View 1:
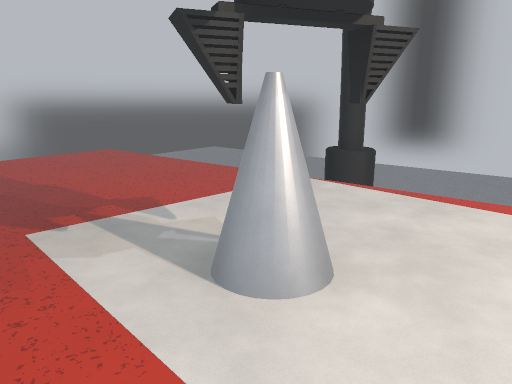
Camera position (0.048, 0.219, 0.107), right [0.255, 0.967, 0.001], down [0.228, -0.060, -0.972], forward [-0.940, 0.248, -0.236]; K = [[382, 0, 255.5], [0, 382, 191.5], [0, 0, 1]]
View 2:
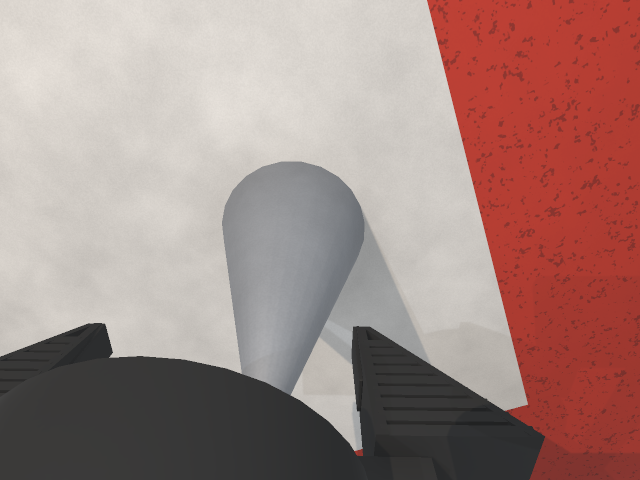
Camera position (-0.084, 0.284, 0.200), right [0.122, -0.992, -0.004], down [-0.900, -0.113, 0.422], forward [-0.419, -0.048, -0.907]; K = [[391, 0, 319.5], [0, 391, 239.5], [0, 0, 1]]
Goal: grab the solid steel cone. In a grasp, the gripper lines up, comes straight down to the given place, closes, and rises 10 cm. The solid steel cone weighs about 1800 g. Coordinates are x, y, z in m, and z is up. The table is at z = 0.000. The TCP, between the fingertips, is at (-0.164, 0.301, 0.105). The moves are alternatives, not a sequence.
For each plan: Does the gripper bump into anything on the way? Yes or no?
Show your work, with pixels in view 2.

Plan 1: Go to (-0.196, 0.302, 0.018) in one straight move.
Path of the gripper's tip: (230, 339) to (263, 279)
Height above the table: 0.105 m to 0.018 m
After 0.028 m, the body of the gripper hits the solid steel cone at (252, 397).
Answer: Yes

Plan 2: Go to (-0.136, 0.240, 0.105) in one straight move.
Path of the gripper's tip: (230, 339) to (451, 283)
Height above the table: 0.105 m to 0.105 m
Nothing is in the way.
Answer: No

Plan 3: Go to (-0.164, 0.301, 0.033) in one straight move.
Path of the gripper's tip: (230, 339) to (263, 239)
Height above the table: 0.105 m to 0.033 m
After 0.027 m, the body of the gripper hits the solid steel cone at (252, 398).
Answer: Yes
